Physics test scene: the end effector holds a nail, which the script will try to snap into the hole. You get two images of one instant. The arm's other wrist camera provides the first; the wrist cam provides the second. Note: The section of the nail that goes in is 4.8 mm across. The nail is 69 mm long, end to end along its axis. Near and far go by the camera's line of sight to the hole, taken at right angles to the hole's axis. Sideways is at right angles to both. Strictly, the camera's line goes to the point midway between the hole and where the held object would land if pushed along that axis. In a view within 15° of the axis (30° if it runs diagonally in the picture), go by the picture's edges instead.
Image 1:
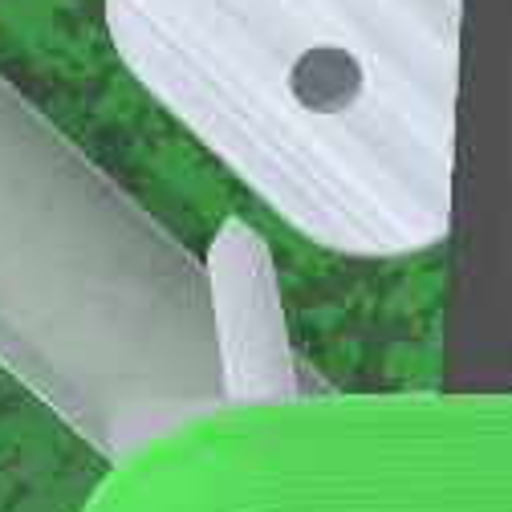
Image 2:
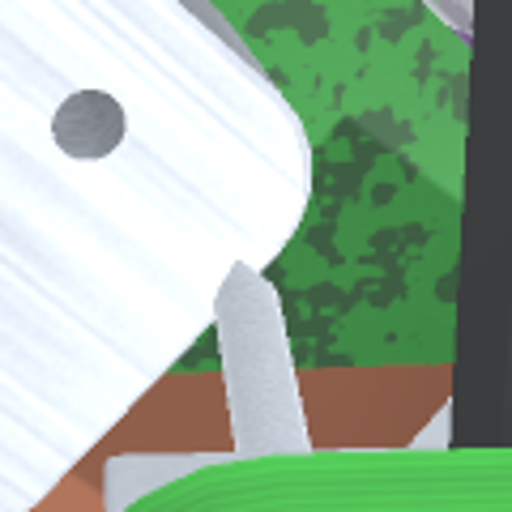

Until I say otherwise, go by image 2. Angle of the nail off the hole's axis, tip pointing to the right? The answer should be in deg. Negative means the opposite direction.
8
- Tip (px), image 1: (232, 218)
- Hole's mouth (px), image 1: (326, 80)
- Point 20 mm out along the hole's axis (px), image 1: (315, 164)
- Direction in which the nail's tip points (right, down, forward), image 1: [0.00, -0.47, 0.88]
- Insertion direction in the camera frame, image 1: [0.16, -0.47, 0.87]
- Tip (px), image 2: (238, 263)
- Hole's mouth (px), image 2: (89, 125)
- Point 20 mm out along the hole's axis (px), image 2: (132, 212)
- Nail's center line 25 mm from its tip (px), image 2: (267, 418)
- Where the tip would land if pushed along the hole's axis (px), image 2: (156, 119)
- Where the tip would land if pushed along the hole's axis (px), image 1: (261, 78)
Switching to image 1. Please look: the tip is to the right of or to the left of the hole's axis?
Left
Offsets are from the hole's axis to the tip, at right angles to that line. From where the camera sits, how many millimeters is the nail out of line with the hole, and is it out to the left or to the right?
6 mm, to the left
